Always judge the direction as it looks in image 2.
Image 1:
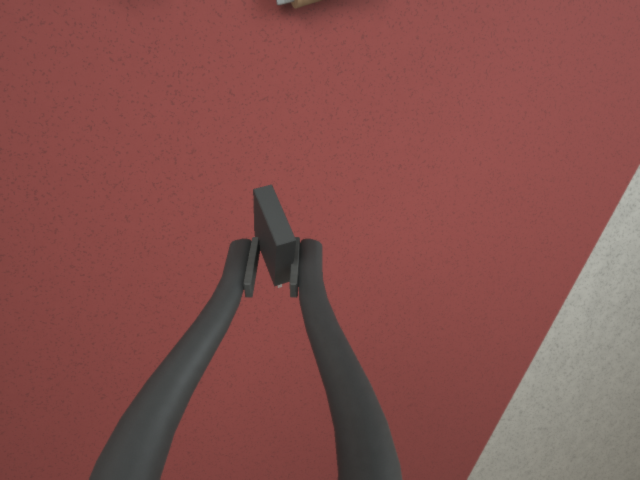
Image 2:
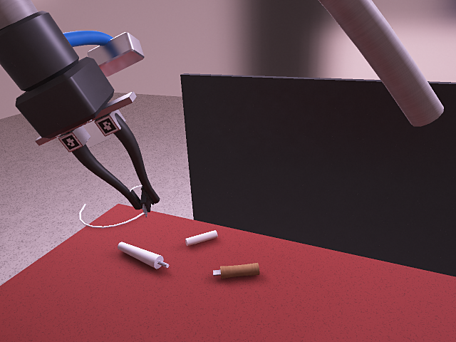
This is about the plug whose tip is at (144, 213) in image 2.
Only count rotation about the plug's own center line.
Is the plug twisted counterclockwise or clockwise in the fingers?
clockwise
